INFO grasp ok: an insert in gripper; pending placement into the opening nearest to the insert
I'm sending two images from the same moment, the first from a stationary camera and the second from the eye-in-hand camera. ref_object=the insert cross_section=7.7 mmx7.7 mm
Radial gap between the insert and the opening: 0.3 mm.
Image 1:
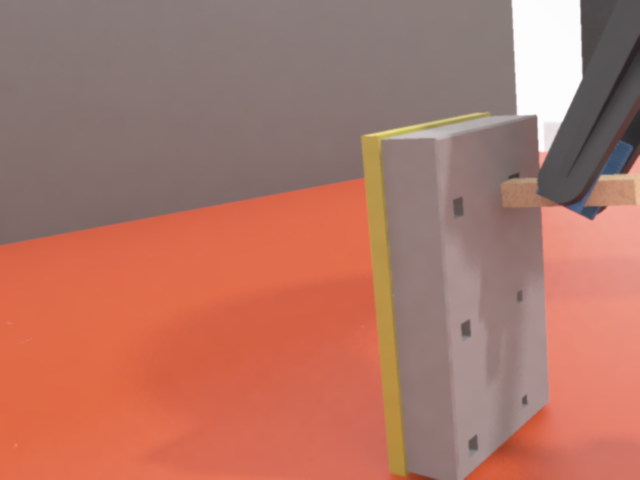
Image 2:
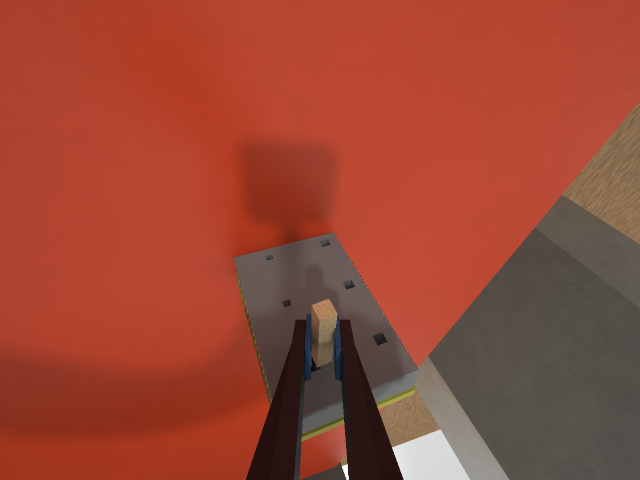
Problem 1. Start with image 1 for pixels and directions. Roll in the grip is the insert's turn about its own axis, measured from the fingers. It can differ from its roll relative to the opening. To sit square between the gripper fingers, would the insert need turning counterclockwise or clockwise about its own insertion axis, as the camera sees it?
Clockwise
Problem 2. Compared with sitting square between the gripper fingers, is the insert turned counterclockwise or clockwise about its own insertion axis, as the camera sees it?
Counterclockwise
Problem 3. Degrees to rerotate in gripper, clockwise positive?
+25°
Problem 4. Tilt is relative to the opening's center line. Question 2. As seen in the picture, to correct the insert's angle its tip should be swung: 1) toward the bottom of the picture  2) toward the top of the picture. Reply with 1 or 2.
2
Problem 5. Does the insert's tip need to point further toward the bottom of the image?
No
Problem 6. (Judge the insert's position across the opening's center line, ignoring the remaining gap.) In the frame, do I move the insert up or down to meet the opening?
up
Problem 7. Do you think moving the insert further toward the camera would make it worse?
Yes
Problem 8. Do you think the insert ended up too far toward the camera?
Yes
